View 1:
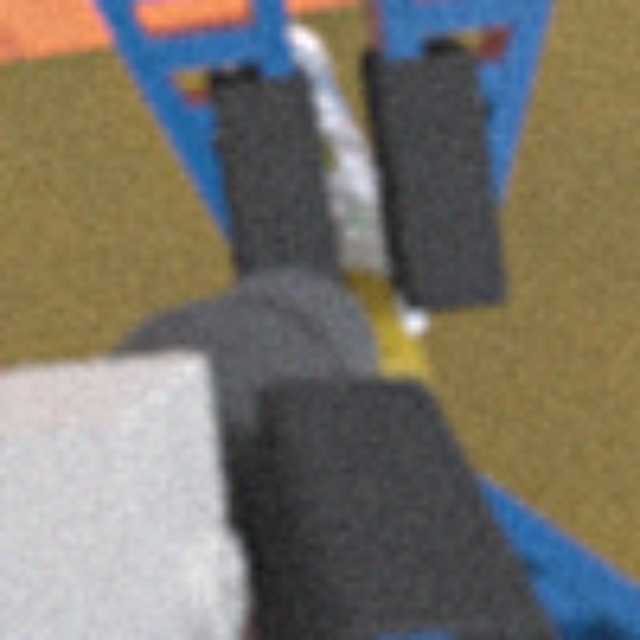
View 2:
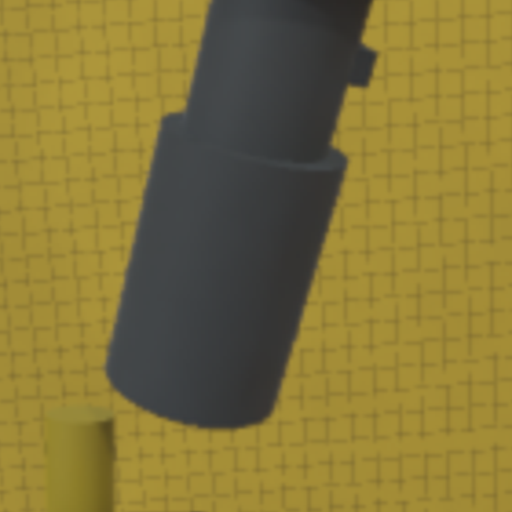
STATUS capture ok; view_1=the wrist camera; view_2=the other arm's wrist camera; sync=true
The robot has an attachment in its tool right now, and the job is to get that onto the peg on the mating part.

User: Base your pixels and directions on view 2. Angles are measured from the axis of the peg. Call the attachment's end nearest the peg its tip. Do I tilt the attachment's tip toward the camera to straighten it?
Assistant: Yes.
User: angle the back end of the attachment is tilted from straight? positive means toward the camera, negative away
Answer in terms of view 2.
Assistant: +13.4°
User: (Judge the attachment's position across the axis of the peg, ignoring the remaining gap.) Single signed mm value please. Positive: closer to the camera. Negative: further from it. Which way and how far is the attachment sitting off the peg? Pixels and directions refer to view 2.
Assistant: 5.0
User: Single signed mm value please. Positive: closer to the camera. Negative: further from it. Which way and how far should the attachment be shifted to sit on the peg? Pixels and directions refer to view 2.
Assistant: -5.0
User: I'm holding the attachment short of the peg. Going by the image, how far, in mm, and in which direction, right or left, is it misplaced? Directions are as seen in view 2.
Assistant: 9.4 mm, right
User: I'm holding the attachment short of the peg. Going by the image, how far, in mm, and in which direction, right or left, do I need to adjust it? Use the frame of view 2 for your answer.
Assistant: 9.4 mm, left
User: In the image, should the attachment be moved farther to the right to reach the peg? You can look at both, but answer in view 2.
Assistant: No
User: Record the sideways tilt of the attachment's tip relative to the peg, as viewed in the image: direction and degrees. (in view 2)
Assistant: Left, 11.8°
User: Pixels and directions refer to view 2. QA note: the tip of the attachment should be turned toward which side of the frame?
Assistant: Right
